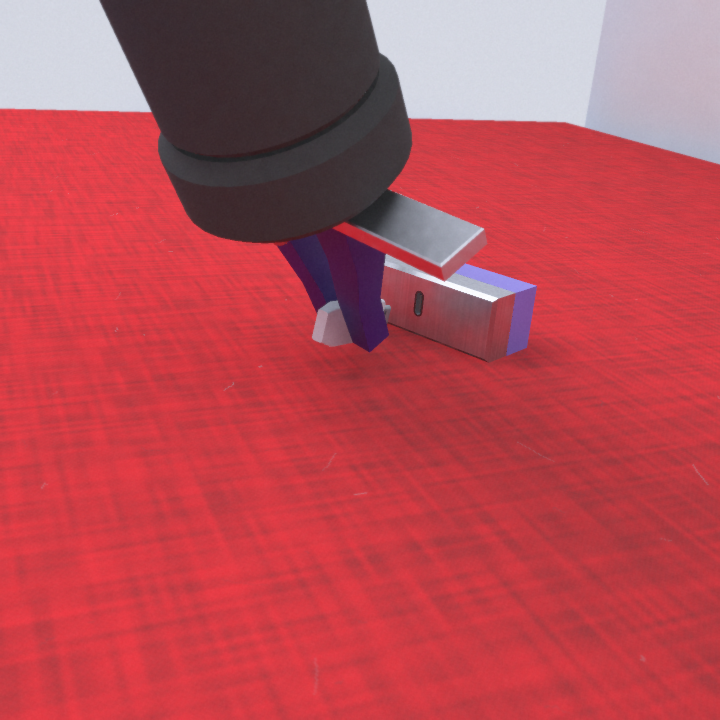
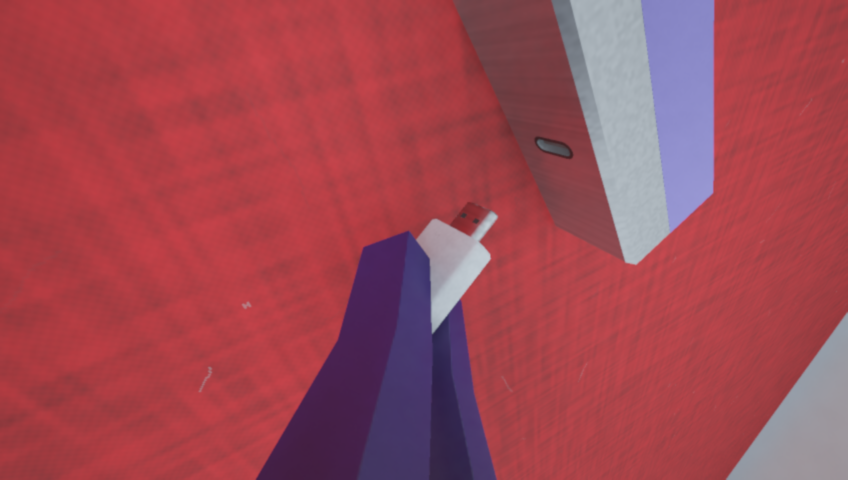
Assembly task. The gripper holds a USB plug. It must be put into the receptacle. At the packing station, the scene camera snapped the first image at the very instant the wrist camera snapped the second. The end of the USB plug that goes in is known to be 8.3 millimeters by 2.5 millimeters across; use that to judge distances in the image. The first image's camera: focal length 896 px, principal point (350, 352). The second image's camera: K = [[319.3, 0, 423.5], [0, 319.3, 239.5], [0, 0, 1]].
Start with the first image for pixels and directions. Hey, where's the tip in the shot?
(386, 315)

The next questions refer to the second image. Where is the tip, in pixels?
(482, 208)

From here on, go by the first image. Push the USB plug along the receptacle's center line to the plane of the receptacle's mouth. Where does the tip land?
(418, 305)

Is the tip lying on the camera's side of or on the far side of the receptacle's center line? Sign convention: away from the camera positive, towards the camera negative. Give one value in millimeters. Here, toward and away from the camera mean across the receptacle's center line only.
0.3

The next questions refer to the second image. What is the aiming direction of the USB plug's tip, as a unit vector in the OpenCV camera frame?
[0.62, -0.78, 0.09]

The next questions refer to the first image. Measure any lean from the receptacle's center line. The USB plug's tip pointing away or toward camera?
away

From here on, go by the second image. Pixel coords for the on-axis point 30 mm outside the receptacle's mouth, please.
(442, 248)

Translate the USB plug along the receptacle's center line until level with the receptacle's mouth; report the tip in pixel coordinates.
(550, 147)

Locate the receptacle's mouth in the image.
(552, 147)

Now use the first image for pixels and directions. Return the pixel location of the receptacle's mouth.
(418, 303)

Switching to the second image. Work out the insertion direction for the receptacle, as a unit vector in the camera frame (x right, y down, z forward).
[0.74, -0.67, 0.03]

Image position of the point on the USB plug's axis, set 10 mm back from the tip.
(452, 247)

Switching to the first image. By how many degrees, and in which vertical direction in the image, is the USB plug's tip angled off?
5° down

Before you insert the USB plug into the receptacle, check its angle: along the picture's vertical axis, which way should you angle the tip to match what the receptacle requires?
Up

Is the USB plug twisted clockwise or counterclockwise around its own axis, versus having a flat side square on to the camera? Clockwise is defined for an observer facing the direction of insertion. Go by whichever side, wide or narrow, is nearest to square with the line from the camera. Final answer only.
clockwise

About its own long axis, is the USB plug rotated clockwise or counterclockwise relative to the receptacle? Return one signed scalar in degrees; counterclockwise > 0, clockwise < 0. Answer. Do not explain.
-4

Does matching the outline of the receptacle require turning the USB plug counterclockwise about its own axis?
yes

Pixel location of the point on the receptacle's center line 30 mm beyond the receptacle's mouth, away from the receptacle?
(365, 319)
